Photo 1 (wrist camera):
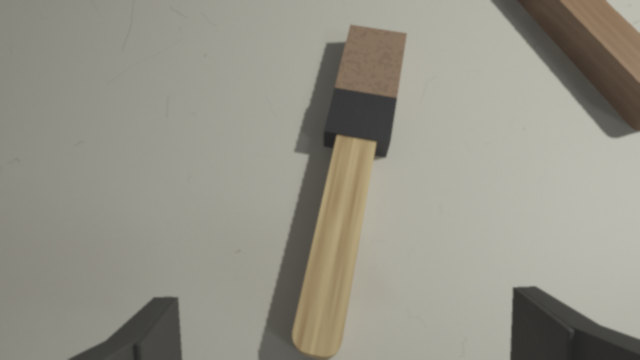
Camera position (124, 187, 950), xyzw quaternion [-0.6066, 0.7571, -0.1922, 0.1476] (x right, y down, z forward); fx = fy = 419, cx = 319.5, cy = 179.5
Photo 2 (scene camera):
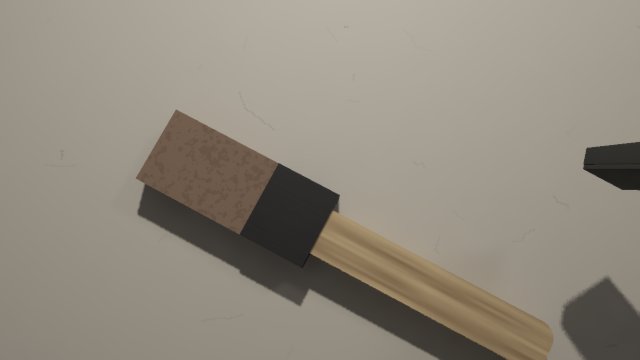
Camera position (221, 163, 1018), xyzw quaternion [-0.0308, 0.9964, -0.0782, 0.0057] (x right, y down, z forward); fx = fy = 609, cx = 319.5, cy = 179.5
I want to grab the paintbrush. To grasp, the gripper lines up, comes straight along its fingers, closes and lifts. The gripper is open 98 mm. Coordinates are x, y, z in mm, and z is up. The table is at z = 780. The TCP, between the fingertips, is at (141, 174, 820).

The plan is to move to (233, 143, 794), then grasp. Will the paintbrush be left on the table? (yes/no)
no
